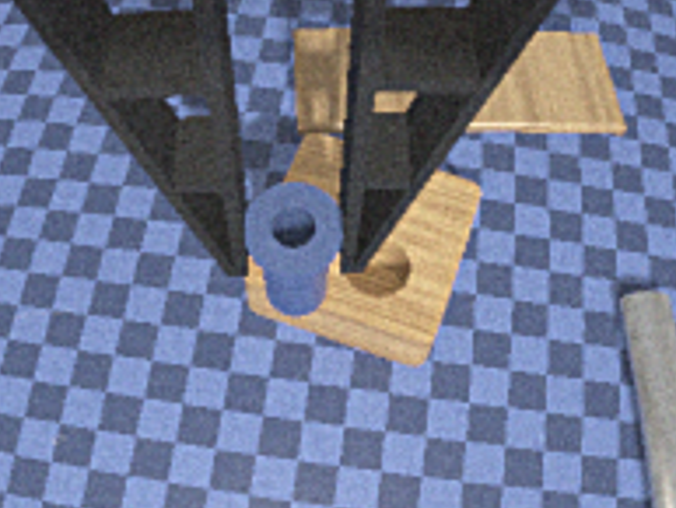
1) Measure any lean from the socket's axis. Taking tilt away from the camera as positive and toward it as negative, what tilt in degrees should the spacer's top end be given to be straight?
+6°
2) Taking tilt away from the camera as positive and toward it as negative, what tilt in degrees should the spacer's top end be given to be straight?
+6°
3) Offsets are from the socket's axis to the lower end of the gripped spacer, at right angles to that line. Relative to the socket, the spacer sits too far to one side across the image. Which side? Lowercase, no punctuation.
left
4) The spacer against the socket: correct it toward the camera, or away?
away
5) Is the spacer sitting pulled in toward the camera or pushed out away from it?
Pulled in toward the camera, 6.4 mm.
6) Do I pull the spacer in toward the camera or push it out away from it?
Push it out away from the camera, 6.4 mm.
